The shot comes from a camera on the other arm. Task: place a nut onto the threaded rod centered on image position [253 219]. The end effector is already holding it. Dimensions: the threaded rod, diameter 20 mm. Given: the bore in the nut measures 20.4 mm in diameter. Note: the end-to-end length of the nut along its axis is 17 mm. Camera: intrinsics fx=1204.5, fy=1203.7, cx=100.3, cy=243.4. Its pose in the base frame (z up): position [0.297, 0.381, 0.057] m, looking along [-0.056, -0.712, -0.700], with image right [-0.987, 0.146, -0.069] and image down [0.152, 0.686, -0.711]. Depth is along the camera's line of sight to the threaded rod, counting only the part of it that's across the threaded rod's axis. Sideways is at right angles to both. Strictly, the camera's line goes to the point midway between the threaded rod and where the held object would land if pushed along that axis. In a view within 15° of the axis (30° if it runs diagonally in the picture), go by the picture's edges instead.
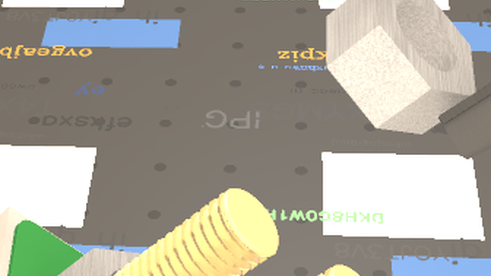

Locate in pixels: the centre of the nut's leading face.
(373, 76)
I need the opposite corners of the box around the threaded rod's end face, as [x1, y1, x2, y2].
[227, 188, 278, 251]
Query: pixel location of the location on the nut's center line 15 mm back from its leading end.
(420, 40)
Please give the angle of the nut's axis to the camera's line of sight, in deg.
63 deg
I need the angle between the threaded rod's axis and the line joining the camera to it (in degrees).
63 deg
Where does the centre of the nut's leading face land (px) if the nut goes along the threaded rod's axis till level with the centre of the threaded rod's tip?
(258, 161)
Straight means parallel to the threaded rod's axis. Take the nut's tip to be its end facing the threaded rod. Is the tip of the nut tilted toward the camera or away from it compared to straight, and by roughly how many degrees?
Away from the camera, 8°
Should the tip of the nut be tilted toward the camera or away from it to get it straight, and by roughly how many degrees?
Toward the camera, 8°
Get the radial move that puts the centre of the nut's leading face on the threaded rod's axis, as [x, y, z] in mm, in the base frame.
[7.2, 23.7, 2.4]
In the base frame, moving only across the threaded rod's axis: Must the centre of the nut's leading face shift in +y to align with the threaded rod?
Yes
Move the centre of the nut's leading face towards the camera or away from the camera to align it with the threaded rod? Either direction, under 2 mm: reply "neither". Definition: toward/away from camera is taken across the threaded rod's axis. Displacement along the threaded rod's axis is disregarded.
Towards
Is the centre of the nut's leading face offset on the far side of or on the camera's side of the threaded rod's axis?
Far side
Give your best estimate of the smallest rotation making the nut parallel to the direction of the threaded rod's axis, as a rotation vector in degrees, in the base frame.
[3, -5, 4]
